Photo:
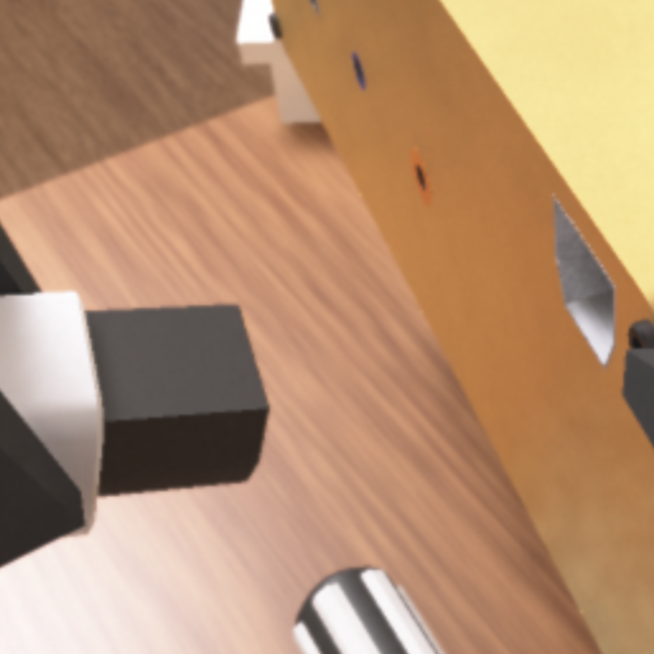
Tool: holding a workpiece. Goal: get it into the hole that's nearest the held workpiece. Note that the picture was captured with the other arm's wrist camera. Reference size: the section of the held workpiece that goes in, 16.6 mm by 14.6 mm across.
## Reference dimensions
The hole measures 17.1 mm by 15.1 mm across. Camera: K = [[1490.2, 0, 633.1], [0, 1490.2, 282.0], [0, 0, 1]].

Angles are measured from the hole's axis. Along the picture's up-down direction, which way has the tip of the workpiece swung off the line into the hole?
Downward
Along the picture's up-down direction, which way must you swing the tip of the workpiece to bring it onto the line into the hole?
Upward
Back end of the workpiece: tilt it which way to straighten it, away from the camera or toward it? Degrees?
Away from the camera, 10°
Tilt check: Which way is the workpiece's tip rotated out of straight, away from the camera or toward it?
The tip is rotated 10° away from the camera.
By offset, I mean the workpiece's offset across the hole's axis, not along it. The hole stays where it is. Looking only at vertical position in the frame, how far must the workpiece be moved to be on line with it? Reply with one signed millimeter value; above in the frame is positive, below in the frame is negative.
+0.8 mm
